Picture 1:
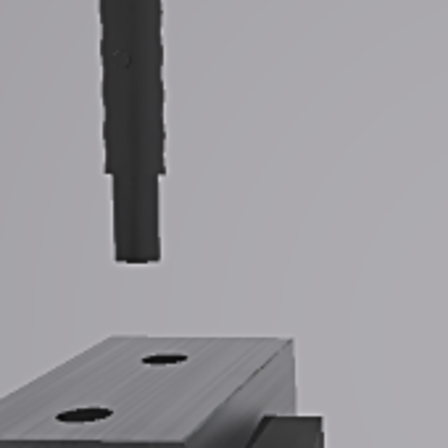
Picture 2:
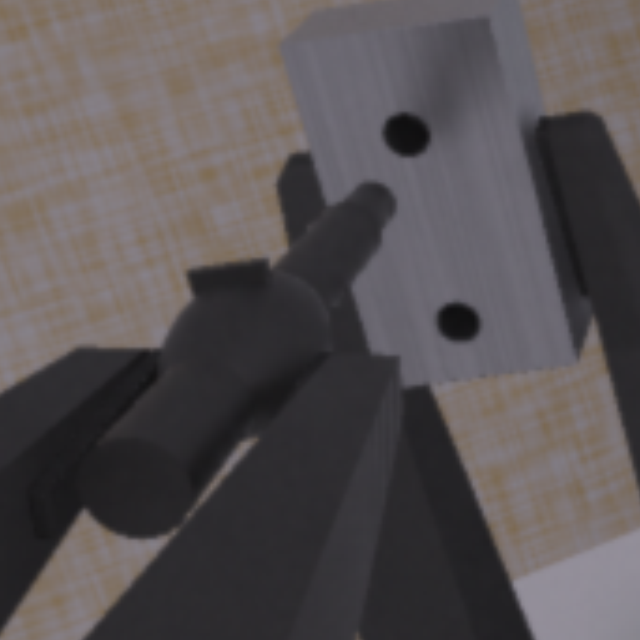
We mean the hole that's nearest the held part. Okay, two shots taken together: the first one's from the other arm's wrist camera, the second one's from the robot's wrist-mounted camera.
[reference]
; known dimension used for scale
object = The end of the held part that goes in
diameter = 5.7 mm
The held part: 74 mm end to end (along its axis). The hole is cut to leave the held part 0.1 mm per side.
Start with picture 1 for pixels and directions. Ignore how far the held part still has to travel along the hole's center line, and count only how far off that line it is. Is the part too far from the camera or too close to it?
Too close to the camera, by 2.7 mm.
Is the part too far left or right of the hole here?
left
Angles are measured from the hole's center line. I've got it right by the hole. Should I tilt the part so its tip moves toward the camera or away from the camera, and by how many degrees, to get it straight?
Tip away from the camera, 4°
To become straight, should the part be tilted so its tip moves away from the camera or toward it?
It should be tilted so its tip moves away from the camera.
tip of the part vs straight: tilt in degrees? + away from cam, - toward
-4°
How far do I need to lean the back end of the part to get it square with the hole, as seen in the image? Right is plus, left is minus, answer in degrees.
-3°
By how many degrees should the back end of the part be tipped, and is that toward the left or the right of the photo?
3°, toward the left.
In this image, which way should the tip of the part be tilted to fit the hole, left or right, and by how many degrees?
Right, 3 degrees
